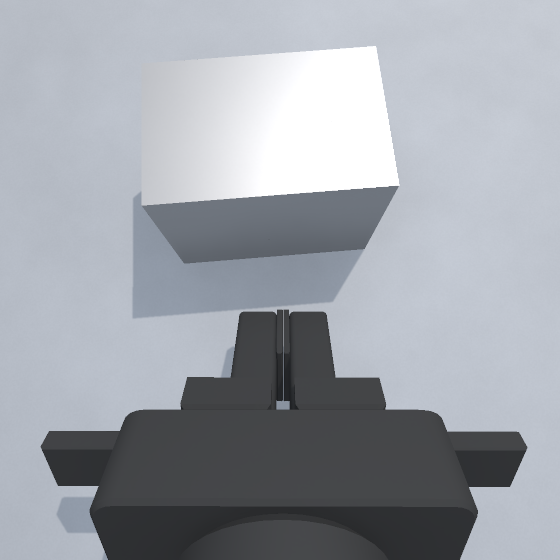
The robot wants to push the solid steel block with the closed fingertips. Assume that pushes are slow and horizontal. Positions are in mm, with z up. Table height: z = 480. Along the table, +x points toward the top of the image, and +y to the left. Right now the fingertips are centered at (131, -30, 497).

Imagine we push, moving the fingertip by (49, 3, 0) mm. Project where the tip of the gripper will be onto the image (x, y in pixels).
(274, 216)

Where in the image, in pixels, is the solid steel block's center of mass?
(267, 168)

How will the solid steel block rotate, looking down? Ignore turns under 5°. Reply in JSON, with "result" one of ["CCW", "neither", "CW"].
{"result": "neither"}

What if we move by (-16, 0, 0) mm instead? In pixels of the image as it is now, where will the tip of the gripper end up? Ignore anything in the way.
(283, 375)

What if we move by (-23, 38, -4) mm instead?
(182, 393)

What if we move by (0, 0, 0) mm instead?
(282, 333)
